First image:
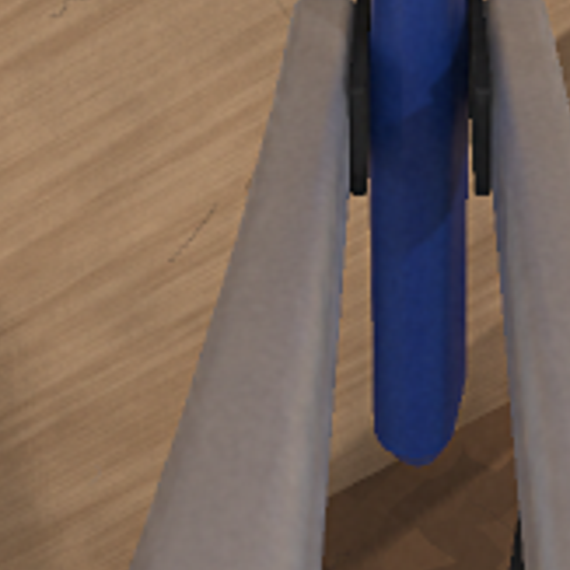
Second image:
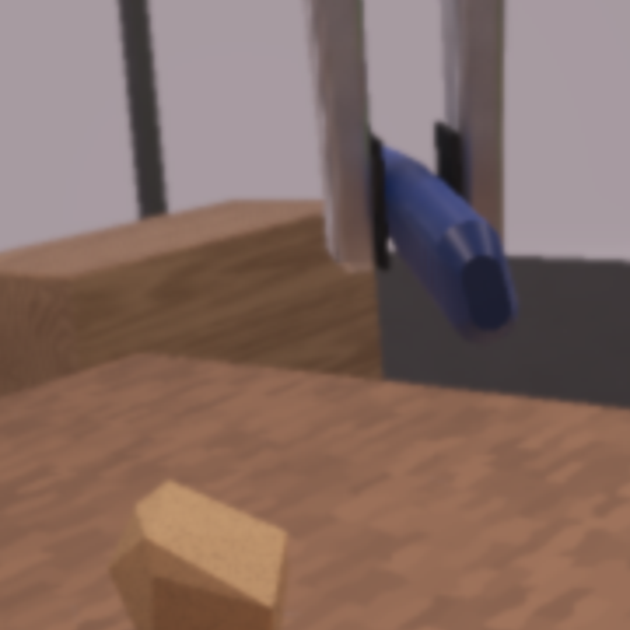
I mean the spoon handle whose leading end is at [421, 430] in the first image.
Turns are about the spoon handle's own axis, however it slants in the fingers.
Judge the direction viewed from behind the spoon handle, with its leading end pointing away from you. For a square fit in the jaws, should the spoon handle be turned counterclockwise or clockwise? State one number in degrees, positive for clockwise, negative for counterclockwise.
-12
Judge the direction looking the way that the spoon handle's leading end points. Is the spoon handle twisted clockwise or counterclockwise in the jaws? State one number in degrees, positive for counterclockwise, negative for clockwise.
-12
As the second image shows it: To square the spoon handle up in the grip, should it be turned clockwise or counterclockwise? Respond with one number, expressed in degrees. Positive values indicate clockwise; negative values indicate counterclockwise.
12
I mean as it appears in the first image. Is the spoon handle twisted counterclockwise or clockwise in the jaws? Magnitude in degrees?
Clockwise, 12°
